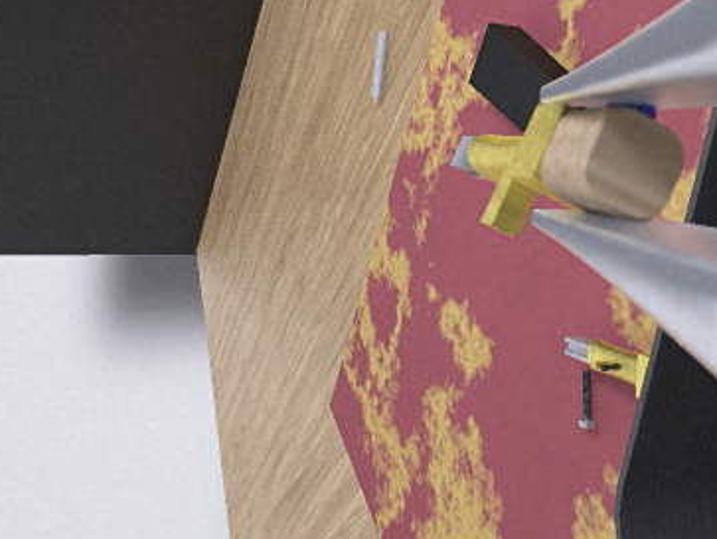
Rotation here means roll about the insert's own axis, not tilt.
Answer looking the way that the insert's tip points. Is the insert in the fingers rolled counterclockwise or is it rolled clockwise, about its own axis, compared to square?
Clockwise

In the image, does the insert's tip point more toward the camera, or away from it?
Away

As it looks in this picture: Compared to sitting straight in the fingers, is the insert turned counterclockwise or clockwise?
Clockwise
